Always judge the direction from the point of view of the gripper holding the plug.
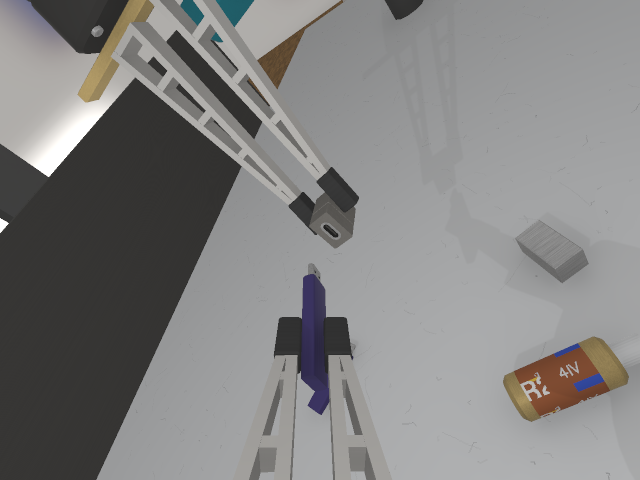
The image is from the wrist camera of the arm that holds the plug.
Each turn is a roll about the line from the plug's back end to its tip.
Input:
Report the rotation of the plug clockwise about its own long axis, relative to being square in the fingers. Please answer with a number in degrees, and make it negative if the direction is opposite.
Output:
-25
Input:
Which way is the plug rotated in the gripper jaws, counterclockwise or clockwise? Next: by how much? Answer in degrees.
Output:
counterclockwise, 25 deg
